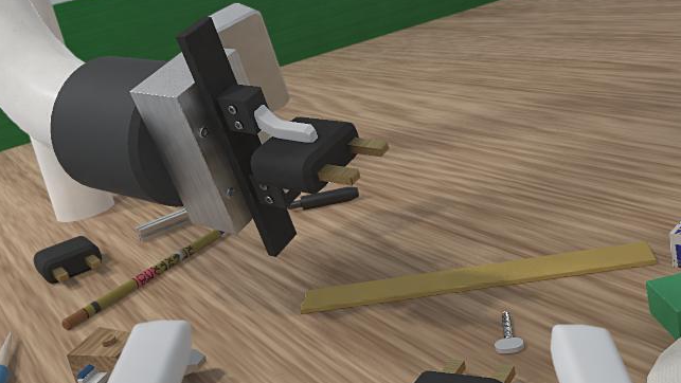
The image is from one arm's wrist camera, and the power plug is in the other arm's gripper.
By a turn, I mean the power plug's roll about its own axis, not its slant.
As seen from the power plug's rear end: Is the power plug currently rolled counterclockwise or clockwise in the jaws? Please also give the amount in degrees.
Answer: 5° counterclockwise

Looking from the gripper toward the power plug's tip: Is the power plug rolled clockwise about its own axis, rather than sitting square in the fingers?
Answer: No
